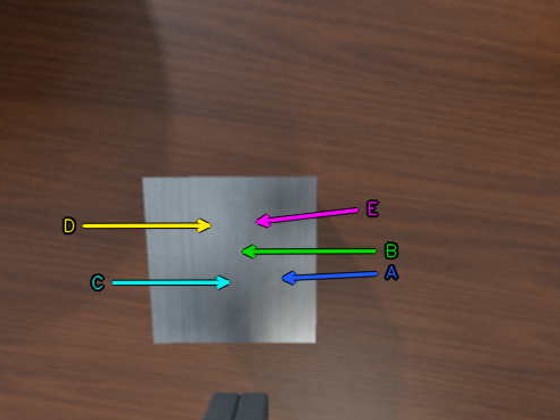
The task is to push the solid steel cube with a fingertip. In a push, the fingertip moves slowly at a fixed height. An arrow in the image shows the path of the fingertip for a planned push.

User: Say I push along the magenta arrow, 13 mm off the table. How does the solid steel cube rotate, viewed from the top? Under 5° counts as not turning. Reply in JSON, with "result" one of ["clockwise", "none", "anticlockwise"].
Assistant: {"result": "anticlockwise"}
